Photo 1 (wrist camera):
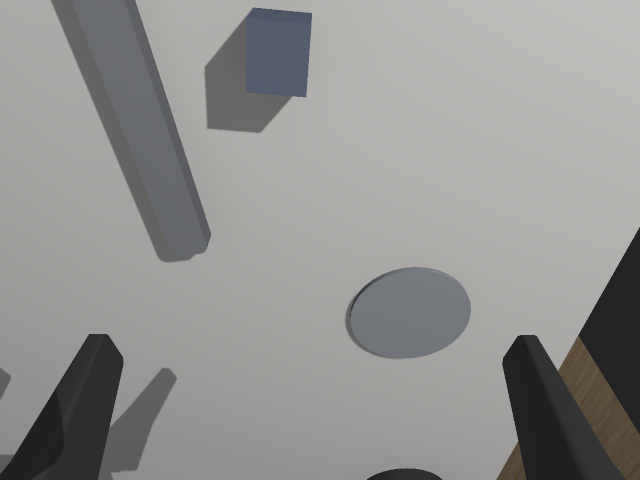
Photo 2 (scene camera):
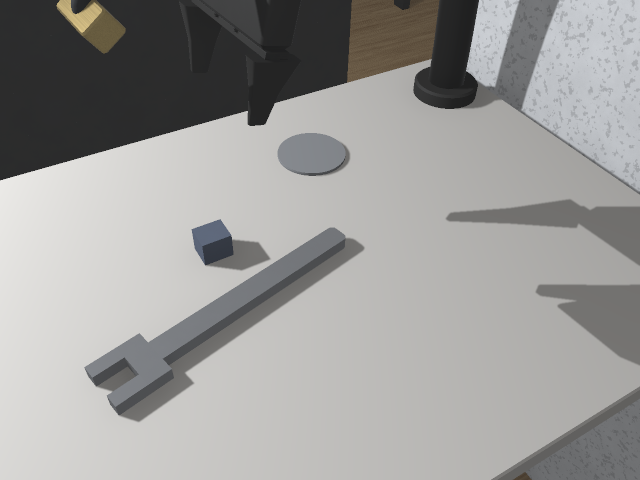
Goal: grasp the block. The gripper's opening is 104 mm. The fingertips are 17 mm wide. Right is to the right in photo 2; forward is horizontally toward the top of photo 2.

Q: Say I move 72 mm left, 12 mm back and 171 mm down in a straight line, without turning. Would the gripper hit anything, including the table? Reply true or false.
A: true
